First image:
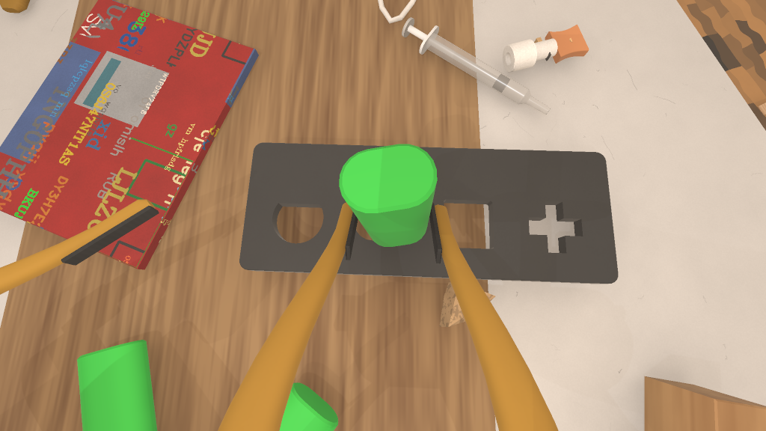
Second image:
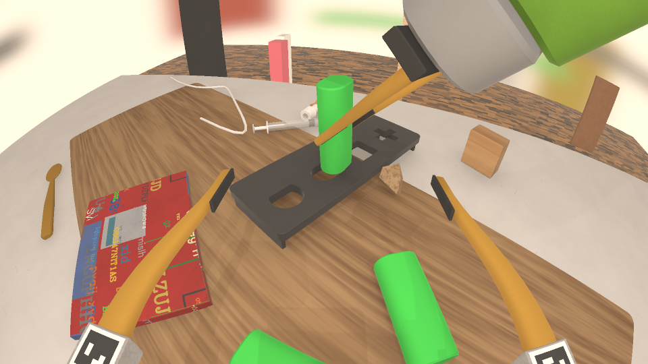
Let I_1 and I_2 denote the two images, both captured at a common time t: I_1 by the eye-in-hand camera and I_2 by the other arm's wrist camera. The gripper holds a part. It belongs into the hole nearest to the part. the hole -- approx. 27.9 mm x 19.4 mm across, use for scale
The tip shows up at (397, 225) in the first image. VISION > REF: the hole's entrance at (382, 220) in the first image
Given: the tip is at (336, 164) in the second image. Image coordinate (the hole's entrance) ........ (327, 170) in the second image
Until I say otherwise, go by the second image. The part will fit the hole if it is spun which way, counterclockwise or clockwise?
clockwise

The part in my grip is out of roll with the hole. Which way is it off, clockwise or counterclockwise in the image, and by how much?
Counterclockwise, by 10°.

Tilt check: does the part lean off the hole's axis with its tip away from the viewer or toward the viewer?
away

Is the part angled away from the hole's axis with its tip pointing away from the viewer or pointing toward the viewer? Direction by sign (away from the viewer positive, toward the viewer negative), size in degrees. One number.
3

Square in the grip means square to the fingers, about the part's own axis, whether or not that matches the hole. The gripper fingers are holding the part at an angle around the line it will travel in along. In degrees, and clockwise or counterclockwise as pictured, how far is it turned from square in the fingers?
10 degrees, counterclockwise

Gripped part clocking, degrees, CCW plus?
+10°

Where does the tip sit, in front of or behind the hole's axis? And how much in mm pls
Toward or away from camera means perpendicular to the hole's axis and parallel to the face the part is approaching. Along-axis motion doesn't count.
3.4 mm behind

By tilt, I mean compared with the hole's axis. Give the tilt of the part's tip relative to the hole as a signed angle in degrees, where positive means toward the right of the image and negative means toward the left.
+3°

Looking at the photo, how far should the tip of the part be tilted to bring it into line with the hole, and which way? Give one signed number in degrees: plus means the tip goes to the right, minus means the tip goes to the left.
-3°

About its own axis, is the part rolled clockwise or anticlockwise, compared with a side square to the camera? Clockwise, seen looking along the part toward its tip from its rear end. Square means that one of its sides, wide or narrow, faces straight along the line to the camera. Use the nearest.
clockwise
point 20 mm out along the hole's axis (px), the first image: (381, 211)
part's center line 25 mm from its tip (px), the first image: (394, 213)
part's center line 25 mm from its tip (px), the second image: (336, 137)
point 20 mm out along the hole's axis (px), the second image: (327, 148)
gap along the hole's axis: 3.7 mm
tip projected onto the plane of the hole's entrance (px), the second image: (336, 168)
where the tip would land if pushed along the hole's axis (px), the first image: (397, 227)

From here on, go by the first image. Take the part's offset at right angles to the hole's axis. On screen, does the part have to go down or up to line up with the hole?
Up

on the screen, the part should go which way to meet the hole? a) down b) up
b
